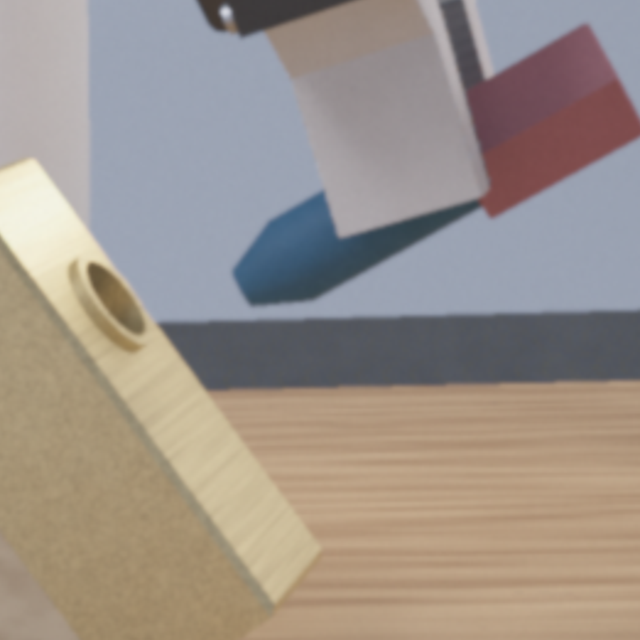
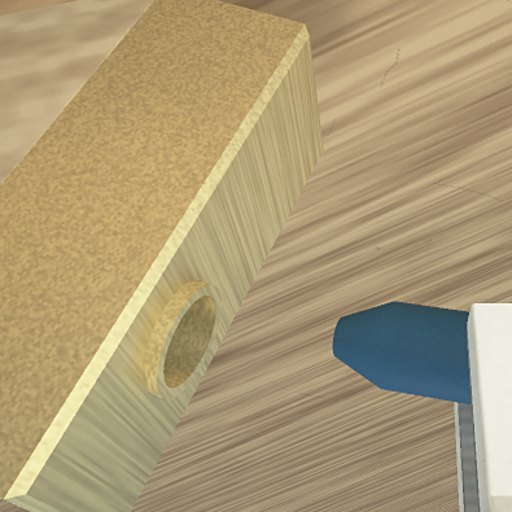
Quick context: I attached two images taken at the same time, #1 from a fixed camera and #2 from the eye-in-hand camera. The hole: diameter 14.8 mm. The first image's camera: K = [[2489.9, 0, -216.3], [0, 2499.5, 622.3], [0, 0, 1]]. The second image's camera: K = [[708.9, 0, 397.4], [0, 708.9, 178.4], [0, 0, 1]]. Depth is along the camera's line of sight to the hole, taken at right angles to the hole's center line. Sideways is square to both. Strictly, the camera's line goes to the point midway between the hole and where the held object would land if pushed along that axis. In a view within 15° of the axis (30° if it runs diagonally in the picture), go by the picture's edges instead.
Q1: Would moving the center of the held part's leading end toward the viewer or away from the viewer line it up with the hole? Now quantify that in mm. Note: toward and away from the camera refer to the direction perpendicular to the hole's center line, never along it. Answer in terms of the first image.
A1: Away, 7.4 mm
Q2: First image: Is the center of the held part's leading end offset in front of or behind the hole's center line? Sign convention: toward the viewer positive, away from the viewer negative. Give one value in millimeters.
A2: 7.4
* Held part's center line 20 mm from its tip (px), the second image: (458,355)
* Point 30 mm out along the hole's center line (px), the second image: (372,408)
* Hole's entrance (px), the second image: (191,341)
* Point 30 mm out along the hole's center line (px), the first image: (262,184)
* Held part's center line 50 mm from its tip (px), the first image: (541,119)
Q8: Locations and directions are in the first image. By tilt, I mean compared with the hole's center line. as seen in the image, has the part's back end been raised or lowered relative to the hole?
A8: it's been lowered.
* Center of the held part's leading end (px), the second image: (339,336)
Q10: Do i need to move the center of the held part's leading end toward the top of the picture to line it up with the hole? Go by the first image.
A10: Yes
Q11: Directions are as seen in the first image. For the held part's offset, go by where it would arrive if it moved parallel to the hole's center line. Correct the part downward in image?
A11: No
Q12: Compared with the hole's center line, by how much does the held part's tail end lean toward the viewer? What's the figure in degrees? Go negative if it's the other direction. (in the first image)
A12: -8
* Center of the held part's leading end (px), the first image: (242,288)
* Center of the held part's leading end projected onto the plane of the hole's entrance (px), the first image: (144,361)
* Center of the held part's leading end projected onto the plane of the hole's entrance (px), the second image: (233,299)
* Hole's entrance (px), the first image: (115,298)
